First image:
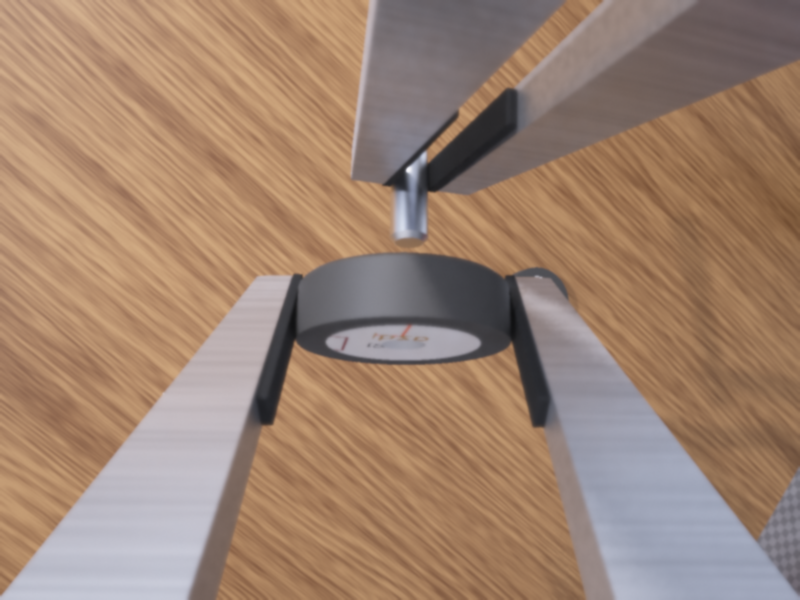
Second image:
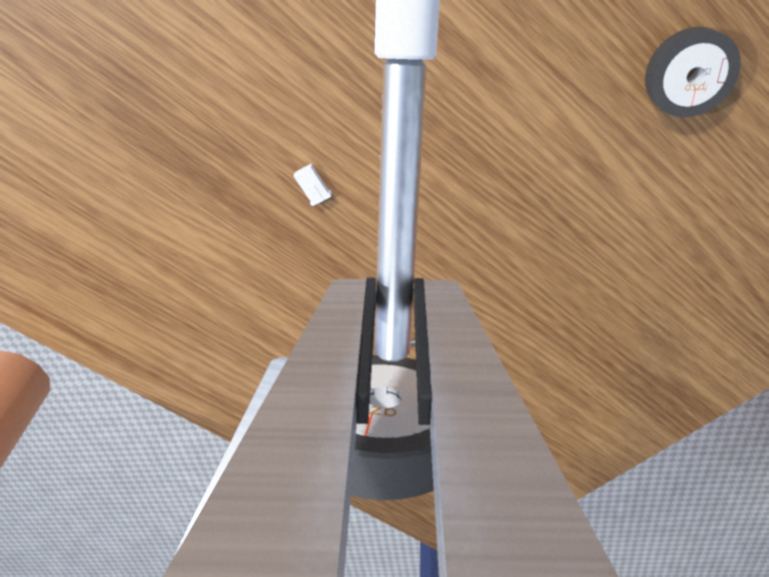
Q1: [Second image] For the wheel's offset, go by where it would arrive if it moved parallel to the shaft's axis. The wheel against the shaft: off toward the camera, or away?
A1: toward the camera

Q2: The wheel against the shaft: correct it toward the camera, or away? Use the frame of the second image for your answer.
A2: away

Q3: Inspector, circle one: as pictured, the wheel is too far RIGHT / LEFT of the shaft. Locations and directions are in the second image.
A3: Left
